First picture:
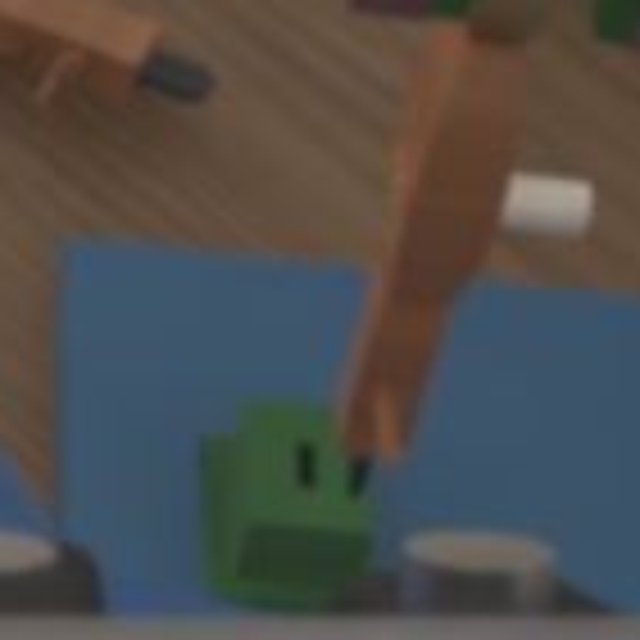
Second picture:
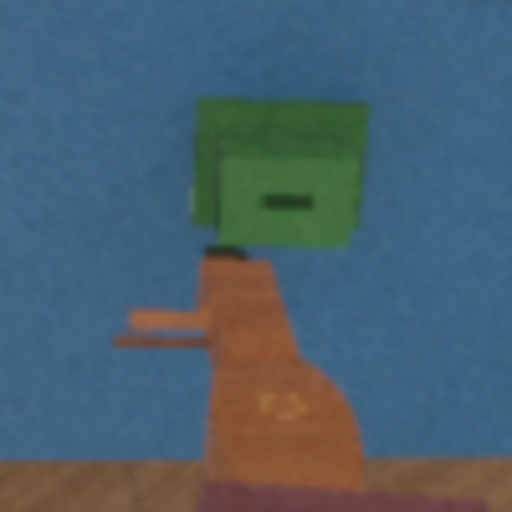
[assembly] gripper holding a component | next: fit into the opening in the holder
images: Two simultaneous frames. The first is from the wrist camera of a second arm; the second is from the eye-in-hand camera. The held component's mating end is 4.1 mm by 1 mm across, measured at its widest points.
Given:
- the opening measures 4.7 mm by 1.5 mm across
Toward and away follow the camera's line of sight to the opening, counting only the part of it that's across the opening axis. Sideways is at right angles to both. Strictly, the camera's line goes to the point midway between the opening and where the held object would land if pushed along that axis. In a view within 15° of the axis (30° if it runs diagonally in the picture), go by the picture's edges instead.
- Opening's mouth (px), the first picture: [308, 464]
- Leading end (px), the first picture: [351, 485]
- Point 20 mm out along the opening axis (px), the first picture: [362, 294]
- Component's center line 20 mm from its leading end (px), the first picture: [409, 296]
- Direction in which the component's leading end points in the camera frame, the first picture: [-0.07, 0.72, 0.69]
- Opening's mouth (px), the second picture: [287, 203]
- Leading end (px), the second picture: [223, 249]
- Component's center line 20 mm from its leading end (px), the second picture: [256, 364]
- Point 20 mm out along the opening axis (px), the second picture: [308, 311]
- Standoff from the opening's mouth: 6 mm
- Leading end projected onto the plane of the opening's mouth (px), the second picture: [219, 220]
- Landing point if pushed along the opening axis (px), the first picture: [336, 530]

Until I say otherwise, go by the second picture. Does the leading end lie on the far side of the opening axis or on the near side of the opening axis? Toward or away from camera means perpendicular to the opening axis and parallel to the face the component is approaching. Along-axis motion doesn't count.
Far side

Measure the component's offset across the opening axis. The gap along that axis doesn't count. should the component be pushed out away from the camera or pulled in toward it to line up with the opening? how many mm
pulled in toward the camera, 1 mm

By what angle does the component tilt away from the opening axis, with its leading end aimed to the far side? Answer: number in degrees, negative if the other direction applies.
-1

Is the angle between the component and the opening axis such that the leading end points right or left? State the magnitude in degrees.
4 degrees left

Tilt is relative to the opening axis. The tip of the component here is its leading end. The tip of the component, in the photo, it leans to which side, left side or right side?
left

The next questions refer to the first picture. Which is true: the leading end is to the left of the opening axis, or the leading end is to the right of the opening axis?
Right

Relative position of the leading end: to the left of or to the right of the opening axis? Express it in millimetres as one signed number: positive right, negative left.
4
